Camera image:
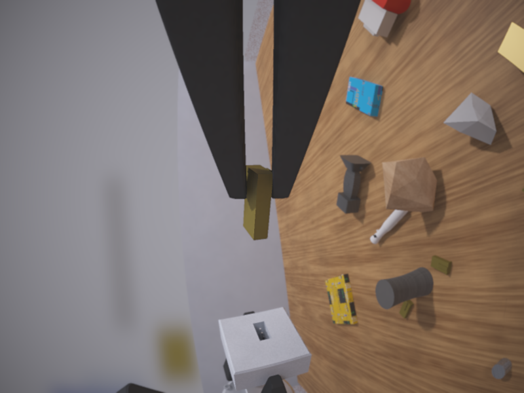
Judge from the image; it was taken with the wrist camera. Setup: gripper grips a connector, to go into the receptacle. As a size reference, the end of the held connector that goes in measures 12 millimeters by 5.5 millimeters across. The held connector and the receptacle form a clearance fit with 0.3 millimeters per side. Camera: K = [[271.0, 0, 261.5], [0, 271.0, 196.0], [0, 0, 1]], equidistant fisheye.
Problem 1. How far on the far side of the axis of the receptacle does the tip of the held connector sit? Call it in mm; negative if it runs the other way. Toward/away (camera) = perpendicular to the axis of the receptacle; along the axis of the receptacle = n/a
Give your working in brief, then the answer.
Tip at (254, 232), receptacle at (262, 330)
Gap along the axis ≈ 57.9 mm
Pushed straight in, it lands at (256, 334)
Its miss has a component of 4.1 px toward the camera
Scale that way ≈ 1.44 px/mm
Offset = 4.1 / 1.44 = 2.8 mm
=> -2.8

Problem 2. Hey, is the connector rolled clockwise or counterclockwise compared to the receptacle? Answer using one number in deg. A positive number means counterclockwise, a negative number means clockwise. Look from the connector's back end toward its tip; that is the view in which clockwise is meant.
+5

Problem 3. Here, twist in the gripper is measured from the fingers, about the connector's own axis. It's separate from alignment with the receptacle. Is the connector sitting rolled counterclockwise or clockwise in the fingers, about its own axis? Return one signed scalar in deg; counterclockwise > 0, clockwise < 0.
+21

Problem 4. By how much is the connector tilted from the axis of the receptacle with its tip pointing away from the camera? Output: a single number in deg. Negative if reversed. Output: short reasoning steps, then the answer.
If it were straight, the connector would be seen about 63° from end-on
It's seen about 63° from end-on
Its back end leans 63 - 63 = 0°
=> 0

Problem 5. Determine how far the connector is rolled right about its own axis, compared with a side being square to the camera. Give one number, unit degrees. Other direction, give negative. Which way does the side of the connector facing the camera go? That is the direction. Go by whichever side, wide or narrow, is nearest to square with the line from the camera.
+22

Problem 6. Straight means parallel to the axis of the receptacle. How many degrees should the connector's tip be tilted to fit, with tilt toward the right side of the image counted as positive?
4°

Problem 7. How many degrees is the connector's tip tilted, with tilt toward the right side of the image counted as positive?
-4°

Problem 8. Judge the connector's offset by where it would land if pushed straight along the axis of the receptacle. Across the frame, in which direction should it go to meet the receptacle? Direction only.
right

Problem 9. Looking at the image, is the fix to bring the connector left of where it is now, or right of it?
The fix is to bring it right.
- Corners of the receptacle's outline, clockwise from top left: (252, 323), (264, 321), (271, 338), (259, 340)
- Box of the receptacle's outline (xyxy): [252, 321, 271, 340]
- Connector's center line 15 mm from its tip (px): (257, 195)
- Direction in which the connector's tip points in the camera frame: [-0.07, 0.94, 0.33]
